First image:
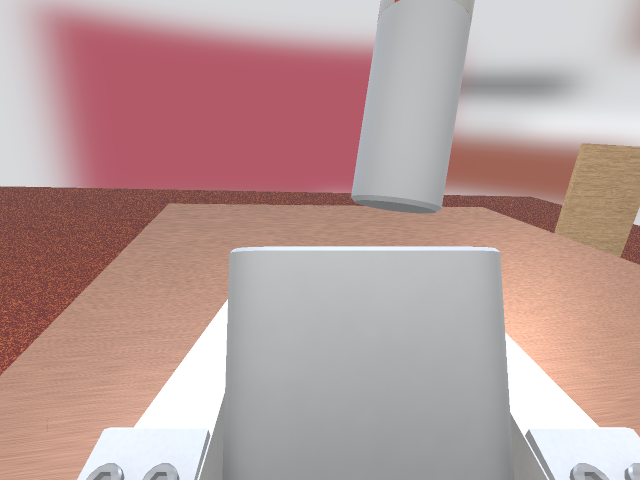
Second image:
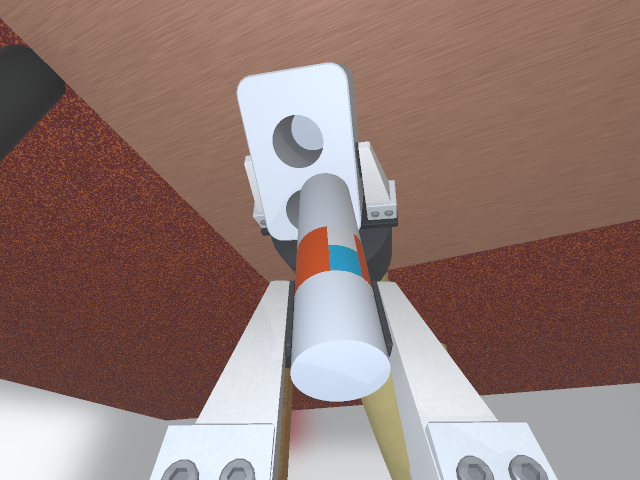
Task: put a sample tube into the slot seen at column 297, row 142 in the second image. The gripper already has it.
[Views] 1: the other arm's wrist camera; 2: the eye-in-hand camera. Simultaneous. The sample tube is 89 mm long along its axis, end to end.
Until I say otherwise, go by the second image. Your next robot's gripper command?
Swing the sample tube's tail end 10 degrees to the left and 6 degrees toward the top of the picture, pivoting on its leading end. Shift the sample tube 14.1 mm to the left and 20.3 mm toward the top of the picture. Then guide it straight in.
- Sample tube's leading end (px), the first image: [394, 207]
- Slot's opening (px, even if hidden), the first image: [343, 261]
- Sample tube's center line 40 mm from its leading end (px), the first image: [419, 45]
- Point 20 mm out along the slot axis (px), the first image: [343, 198]
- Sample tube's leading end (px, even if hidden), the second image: [324, 195]
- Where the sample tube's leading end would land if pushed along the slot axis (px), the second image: [328, 187]
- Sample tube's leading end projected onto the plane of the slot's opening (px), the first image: [395, 256]
